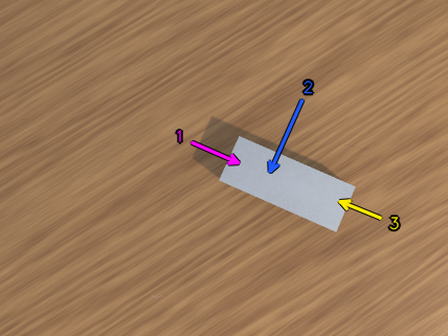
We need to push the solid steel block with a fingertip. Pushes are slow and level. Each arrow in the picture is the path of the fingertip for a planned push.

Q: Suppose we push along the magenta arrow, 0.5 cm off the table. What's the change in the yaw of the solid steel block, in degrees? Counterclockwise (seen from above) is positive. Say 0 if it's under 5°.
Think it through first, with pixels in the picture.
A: The push goes from [192, 142] to [238, 162].
In the picture, it goes mostly right.
The center of mass is at [287, 184].
The push's line passes through the center of mass.
Pushing right, through the center of mass, slides it with almost no turn.
Answer: 0
